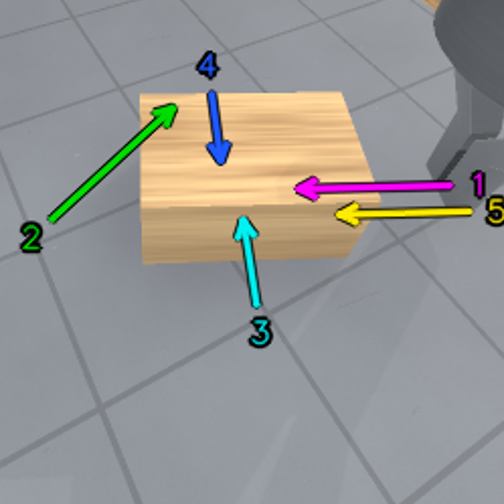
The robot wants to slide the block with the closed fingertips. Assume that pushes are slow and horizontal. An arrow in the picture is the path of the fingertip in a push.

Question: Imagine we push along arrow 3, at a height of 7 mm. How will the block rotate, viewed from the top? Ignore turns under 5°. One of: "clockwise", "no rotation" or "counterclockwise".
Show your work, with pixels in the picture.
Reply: The push goes from [256, 304] to [243, 220].
In the picture, it goes mostly up.
The center of mass is at [244, 176]. Projected to the push's height, it's at [240, 192].
The push's line passes through the center of mass.
Pushing up, through the center of mass, slides it with almost no turn.
Answer: no rotation
